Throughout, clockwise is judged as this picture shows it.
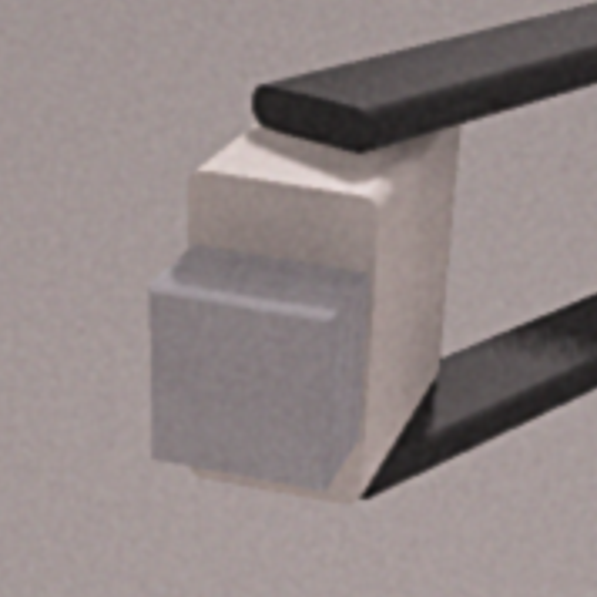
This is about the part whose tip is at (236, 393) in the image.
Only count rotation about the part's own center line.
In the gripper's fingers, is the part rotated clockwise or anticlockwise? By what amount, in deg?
4 degrees clockwise
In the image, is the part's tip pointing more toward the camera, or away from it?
toward
